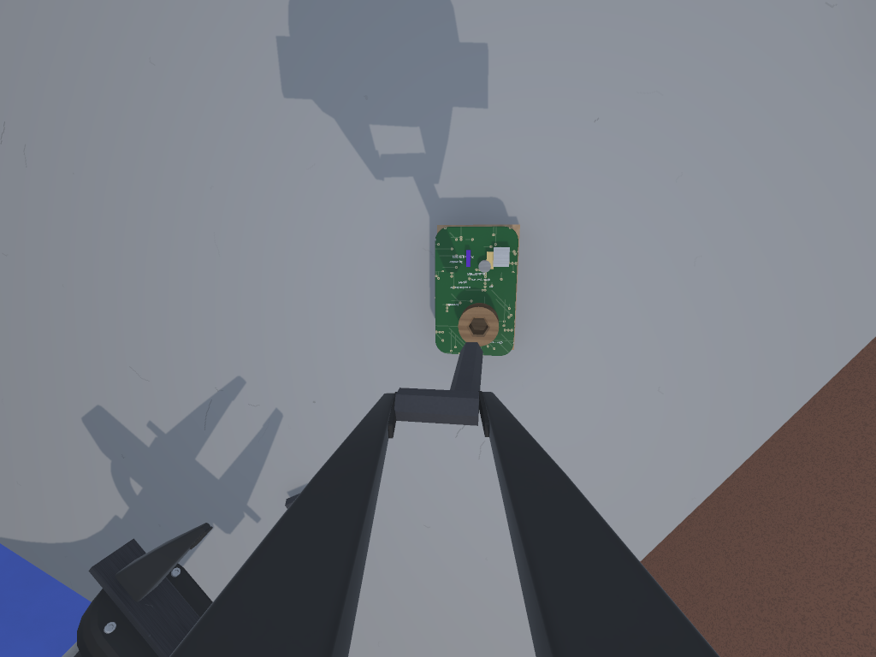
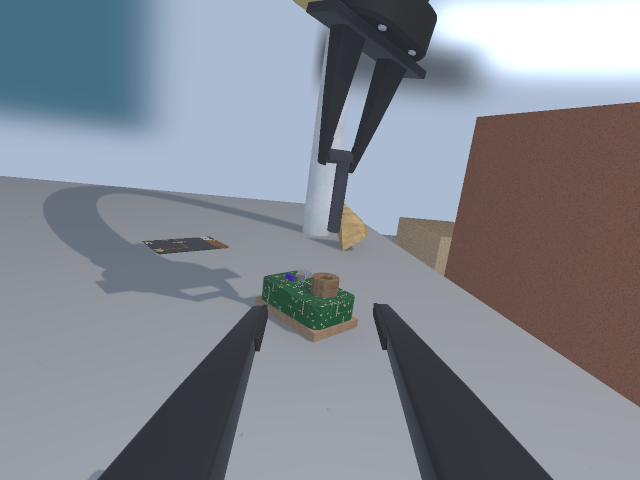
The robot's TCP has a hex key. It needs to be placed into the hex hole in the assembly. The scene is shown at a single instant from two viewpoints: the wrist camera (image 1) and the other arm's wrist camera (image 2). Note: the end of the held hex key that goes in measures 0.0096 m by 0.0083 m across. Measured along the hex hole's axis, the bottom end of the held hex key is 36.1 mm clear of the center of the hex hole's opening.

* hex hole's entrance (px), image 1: (478, 326)
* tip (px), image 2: (333, 231)
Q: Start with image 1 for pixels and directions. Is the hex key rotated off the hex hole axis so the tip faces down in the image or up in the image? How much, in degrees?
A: up, 1 degree
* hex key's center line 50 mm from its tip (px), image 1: (462, 402)
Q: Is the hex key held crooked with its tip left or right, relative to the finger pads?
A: right
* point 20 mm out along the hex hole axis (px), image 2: (329, 251)
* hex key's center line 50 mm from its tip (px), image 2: (343, 162)
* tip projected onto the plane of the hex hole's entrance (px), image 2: (327, 278)
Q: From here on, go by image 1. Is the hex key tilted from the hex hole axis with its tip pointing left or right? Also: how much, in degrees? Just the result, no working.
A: 0 degrees
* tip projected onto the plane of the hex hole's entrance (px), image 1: (476, 331)
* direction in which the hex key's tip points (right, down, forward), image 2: [-0.14, 0.96, 0.23]
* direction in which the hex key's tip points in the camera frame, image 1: [0.14, -0.24, 0.96]
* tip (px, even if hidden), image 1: (471, 351)
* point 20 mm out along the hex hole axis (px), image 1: (476, 336)
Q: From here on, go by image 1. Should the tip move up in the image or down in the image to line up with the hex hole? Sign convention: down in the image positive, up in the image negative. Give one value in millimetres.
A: -2
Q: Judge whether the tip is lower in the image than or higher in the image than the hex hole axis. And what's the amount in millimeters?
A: lower, 2 mm
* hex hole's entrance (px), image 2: (326, 277)
